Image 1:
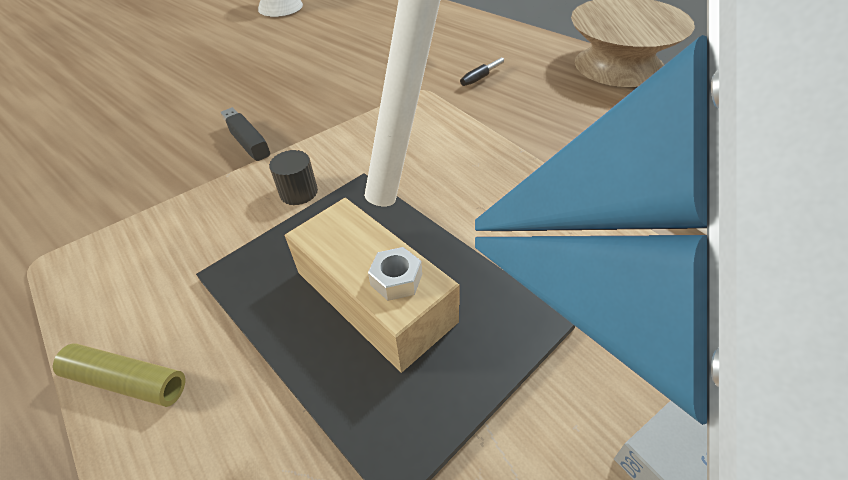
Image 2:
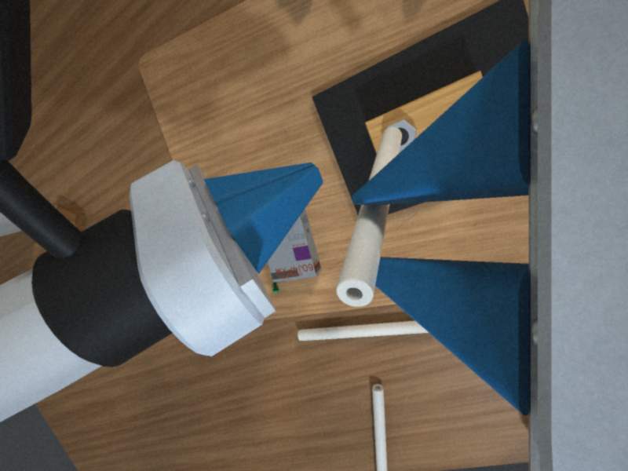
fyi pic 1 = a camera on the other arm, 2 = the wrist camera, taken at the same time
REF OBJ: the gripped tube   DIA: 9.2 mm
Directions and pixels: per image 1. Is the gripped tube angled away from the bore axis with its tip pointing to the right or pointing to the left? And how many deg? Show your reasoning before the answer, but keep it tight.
Tip at [380, 197]
50 mm back along its center line: [415, 19]
If it were straight, that would be at [355, 26]
The difference has a component of 62.2 px to the right
At about 4.45 px/mm, that's 62.2 / 4.45 = 14.0 mm
Its rear end leans asin(14.0 / 50) = 16° that way, so its tip points to the left
Final answer: 16° left
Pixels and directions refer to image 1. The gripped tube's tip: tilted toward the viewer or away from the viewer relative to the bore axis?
Toward
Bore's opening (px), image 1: [394, 265]
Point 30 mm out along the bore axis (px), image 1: [386, 201]
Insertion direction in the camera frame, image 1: [0.04, 0.68, 0.73]
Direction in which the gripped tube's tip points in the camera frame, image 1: [-0.22, 0.77, 0.60]
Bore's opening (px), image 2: [399, 136]
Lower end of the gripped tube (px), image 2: [392, 136]
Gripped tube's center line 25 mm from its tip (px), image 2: [387, 156]
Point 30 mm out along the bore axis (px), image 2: [393, 139]
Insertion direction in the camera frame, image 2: [0.32, -0.28, 0.90]
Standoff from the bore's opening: 32.7 mm
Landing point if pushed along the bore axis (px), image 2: [399, 133]
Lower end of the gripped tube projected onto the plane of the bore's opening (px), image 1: [390, 267]
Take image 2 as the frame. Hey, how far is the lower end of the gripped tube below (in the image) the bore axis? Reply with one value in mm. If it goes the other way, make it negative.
-1.6
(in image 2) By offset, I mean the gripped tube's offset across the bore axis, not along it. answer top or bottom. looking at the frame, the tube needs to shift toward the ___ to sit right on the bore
bottom
